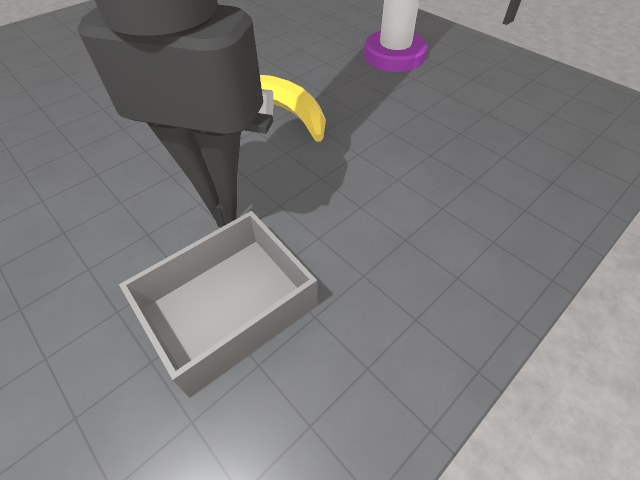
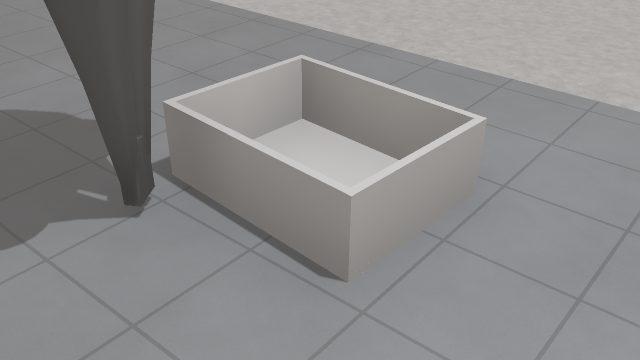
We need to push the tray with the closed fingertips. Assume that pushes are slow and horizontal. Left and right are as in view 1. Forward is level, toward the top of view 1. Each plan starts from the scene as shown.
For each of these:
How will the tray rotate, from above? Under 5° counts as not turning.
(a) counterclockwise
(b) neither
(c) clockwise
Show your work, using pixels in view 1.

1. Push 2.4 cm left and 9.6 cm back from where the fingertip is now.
Center of mass: [224, 298]
Path: [227, 225] to [178, 318]
Looking along the push, its line passes 3.1 cm right of the center of mass.
Pushing on the right turns it counterclockwise.
Answer: a

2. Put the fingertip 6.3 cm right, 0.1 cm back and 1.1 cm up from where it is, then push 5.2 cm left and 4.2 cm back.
Center of mass: [224, 298]
Path: [293, 218] to [230, 255]
Looking along the push, its line passes 3.1 cm right of the center of mass.
Pushing on the right turns it counterclockwise.
Answer: a

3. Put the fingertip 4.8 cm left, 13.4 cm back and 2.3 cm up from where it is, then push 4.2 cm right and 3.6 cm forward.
Center of mass: [224, 298]
Path: [121, 355] to [193, 307]
The line of the push goes through the center of mass.
That leaves almost no lever to turn it.
Answer: b

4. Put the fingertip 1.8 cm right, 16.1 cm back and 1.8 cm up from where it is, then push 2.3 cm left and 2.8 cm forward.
Center of mass: [224, 298]
Path: [212, 399] to [186, 356]
Looking along the push, its line passes 4.5 cm left of the center of mass.
Pushing on the left turns it clockwise.
Answer: c

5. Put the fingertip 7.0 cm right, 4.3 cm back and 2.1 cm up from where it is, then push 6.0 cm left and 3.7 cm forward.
Center of mass: [224, 298]
Path: [299, 248] to [233, 215]
Looking along the push, its line passes 6.5 cm right of the center of mass.
Pushing on the right turns it counterclockwise.
Answer: a

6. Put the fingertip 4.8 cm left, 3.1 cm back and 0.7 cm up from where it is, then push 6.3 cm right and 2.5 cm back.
Center of mass: [224, 298]
Path: [165, 247] to [233, 271]
Looking along the push, its line passes 2.6 cm left of the center of mass.
Pushing on the left turns it clockwise.
Answer: c
